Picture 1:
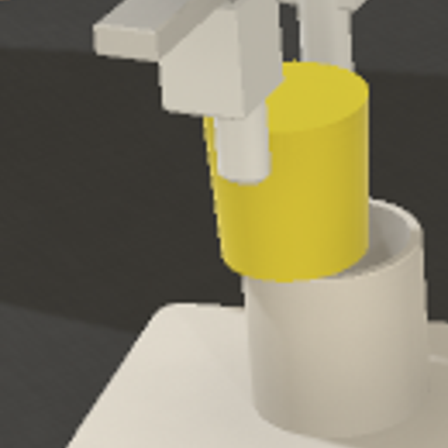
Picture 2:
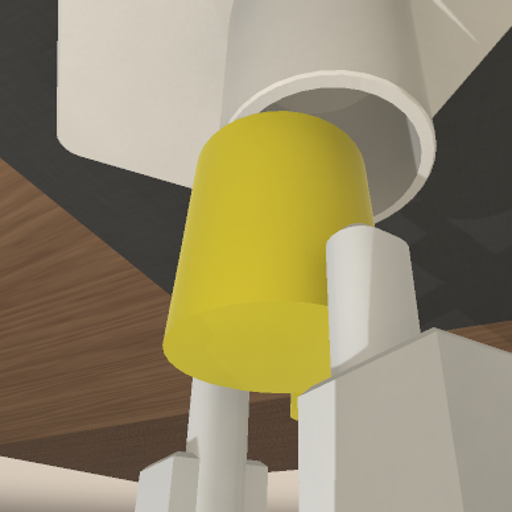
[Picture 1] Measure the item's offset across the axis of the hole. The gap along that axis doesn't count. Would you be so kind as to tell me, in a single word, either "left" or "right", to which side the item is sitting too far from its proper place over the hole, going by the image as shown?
left
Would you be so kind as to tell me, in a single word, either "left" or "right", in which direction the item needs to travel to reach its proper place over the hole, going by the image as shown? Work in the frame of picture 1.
right
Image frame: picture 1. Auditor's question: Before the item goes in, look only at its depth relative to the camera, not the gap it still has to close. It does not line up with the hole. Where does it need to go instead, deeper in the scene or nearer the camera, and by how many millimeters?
Deeper in the scene, 3.3 mm
